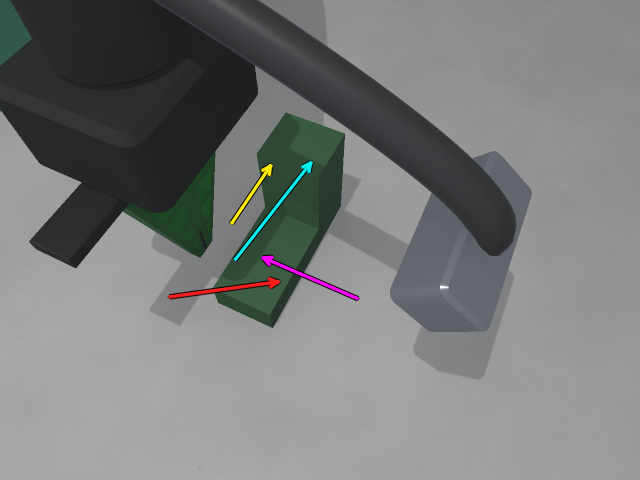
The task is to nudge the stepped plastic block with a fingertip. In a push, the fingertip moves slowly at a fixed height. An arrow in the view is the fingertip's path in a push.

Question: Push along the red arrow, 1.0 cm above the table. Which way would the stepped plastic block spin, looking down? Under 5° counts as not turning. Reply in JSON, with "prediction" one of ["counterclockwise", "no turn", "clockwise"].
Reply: {"prediction": "counterclockwise"}
